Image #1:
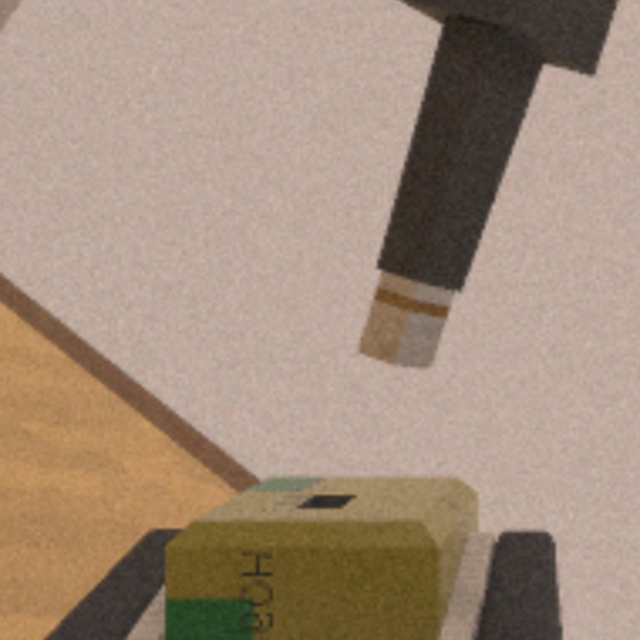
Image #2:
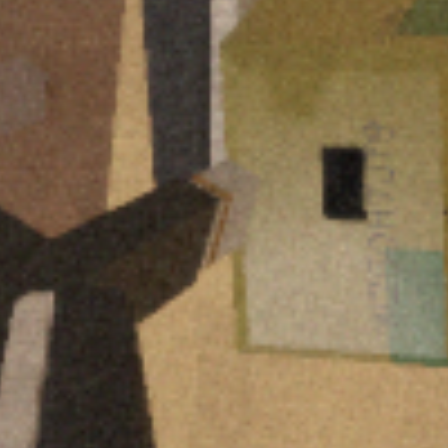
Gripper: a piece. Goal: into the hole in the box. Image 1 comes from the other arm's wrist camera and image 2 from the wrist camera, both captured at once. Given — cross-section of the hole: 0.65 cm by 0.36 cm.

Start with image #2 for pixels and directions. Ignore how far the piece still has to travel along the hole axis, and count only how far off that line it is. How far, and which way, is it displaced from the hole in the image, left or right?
5.9 mm left
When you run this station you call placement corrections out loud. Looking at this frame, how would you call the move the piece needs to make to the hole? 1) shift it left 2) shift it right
2
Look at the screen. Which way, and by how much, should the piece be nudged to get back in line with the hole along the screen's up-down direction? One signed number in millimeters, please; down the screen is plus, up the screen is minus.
+2.1 mm
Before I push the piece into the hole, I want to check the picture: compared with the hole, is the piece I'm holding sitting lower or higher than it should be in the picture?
higher
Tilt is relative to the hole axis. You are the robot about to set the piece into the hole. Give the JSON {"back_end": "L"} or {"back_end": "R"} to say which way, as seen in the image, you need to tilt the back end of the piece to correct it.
{"back_end": "R"}
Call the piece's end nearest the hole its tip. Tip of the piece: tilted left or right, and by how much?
Right by 17.7°
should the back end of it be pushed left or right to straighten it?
right
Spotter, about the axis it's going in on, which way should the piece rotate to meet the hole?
Counterclockwise
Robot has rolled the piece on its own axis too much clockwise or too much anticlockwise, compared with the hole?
clockwise
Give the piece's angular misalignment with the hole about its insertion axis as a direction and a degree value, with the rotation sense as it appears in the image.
clockwise 20.8 deg
